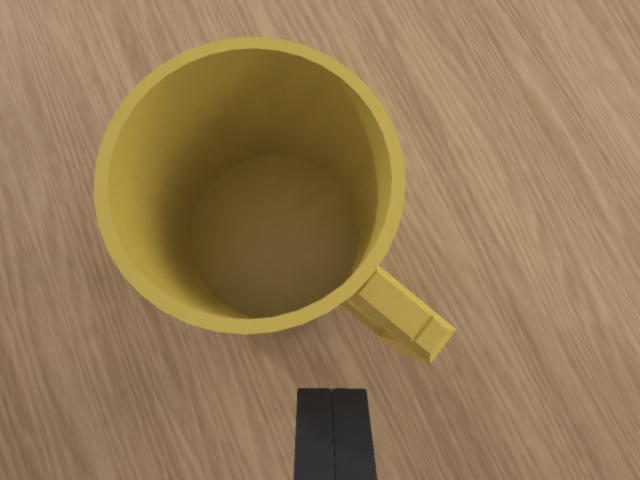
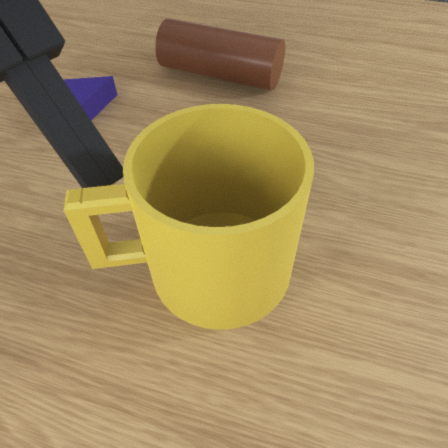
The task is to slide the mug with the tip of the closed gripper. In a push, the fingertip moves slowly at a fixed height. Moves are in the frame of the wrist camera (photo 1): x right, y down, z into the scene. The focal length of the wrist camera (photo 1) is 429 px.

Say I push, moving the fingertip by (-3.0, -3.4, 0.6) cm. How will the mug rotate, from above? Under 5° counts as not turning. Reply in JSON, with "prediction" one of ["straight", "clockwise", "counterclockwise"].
{"prediction": "clockwise"}
